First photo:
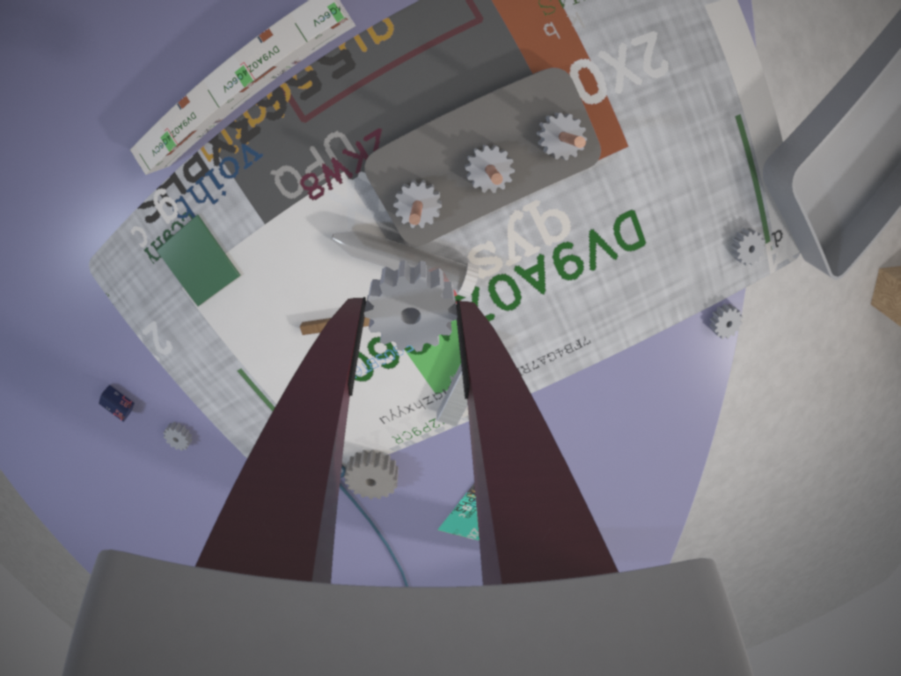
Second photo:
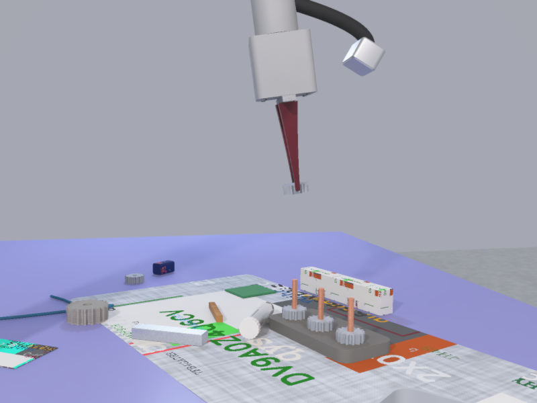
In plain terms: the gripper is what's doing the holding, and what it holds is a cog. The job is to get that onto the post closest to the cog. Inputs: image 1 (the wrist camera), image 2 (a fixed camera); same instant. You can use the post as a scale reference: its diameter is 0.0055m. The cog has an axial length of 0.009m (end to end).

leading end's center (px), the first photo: (411, 298)
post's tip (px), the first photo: (414, 219)
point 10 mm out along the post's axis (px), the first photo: (413, 225)
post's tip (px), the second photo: (294, 279)
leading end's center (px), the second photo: (296, 192)
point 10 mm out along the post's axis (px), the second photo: (294, 269)
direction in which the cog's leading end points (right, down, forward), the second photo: [0.13, 0.98, 0.14]
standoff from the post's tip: 90 mm
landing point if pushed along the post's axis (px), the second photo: (295, 280)
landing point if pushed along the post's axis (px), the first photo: (422, 219)
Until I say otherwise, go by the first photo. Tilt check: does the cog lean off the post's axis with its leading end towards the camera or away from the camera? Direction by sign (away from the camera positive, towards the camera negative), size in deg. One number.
-7.9
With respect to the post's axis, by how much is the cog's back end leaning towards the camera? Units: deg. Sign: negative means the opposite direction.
-7.9
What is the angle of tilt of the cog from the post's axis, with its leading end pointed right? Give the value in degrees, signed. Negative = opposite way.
-3.4
